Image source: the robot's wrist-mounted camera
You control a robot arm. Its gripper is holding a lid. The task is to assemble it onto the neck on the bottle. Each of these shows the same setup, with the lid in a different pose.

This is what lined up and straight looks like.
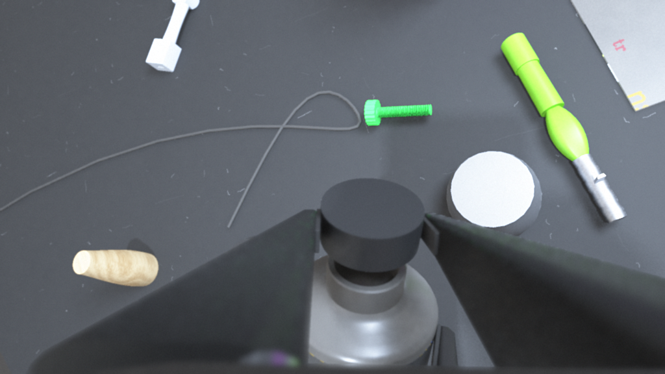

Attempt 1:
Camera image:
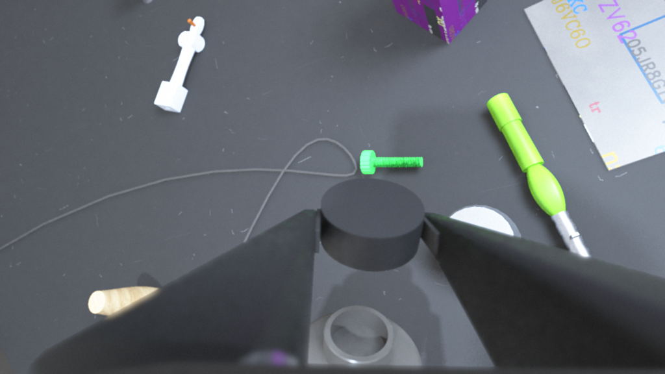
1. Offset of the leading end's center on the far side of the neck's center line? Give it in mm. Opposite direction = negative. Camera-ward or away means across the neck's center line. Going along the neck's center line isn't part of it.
0

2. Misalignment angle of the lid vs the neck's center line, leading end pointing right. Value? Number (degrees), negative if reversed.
-0.2
